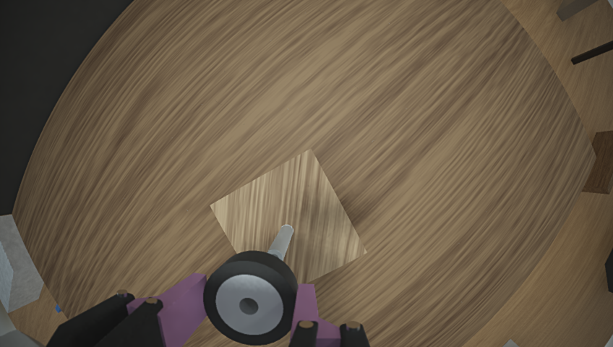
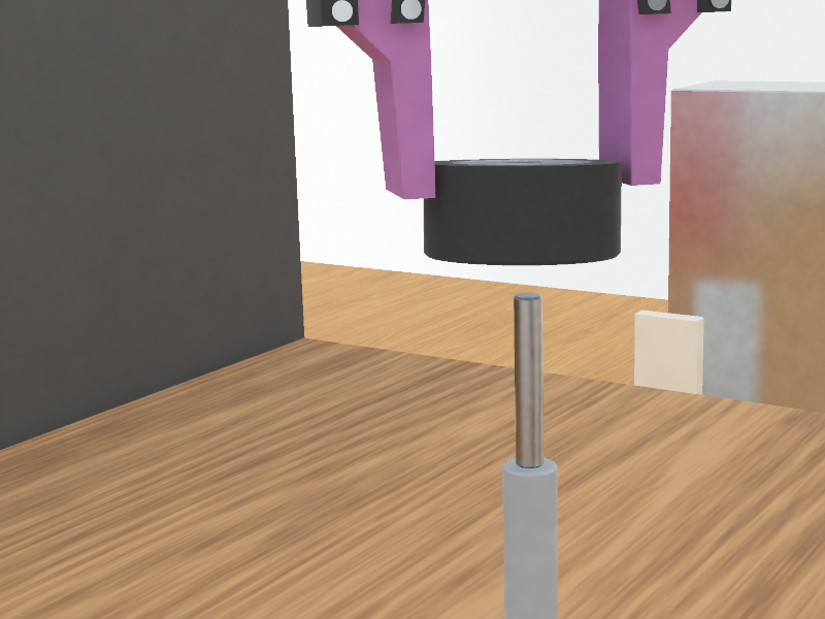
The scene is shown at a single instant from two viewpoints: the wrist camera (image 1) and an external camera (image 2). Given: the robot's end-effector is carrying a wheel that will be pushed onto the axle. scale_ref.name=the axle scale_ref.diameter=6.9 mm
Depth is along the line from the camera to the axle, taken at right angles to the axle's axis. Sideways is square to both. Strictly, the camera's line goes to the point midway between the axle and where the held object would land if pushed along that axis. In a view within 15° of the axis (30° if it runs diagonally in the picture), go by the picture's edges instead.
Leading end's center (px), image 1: (256, 289)
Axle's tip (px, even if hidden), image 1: (263, 282)
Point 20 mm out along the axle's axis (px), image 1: (255, 297)
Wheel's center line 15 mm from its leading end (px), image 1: (251, 300)
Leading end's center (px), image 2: (521, 254)
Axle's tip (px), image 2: (528, 295)
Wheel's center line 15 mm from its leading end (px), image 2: (521, 191)
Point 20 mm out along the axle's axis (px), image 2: (527, 212)
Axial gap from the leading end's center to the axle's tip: 10 mm
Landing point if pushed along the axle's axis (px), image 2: (522, 296)
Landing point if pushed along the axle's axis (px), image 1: (260, 282)
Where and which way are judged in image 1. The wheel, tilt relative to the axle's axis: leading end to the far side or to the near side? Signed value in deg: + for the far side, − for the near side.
5.3
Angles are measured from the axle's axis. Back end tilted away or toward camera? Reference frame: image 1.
toward
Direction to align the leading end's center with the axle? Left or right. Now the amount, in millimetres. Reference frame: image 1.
1 mm right
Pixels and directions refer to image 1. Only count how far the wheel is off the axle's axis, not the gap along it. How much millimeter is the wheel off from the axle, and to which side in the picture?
1 mm to the left
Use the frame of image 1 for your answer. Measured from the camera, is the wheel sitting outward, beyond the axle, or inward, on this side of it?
Outward
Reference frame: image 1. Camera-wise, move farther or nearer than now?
Nearer
